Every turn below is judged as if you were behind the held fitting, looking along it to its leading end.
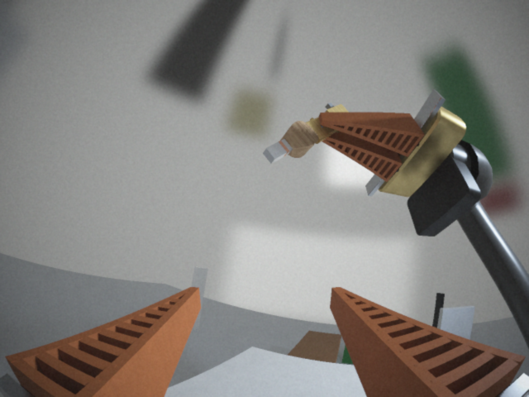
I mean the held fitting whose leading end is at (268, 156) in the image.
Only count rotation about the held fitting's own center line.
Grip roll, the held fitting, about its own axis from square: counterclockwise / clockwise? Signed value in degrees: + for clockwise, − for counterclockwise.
-15
